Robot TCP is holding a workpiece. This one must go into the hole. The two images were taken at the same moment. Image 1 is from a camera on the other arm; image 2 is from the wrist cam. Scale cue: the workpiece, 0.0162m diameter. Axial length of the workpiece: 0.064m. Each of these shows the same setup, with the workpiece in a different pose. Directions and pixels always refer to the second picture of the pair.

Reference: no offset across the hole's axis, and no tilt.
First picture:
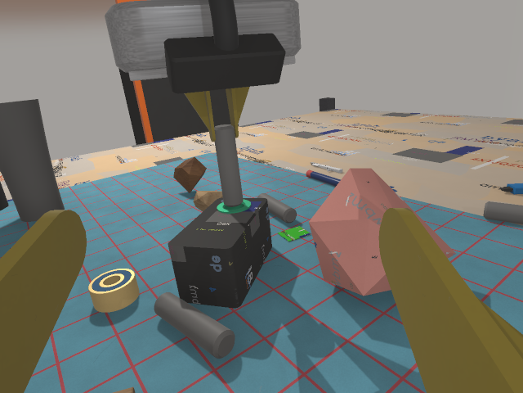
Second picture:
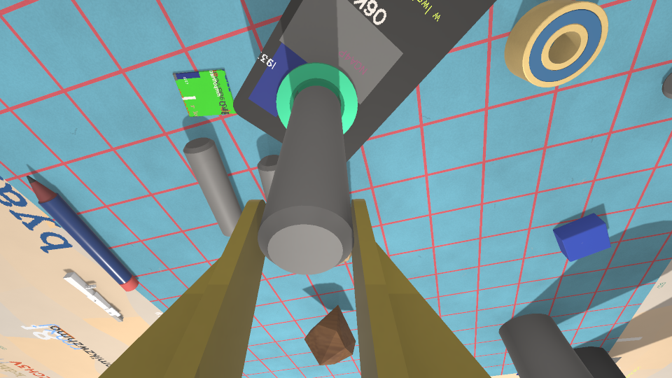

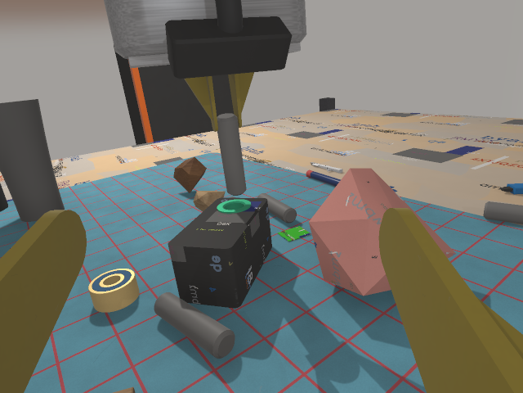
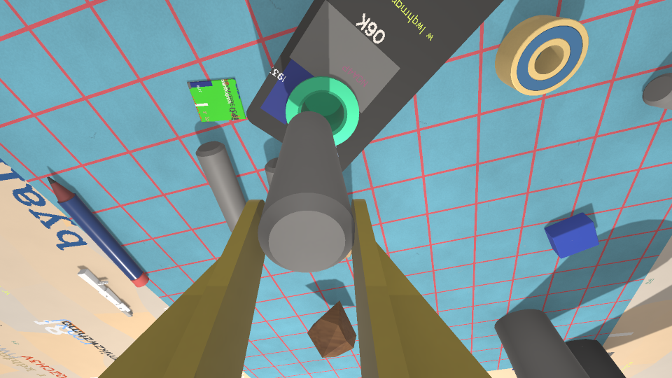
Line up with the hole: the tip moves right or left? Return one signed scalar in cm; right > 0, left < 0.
0.44
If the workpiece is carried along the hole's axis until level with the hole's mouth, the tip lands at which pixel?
[310, 121]
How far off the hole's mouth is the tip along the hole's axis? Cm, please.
1.00 cm
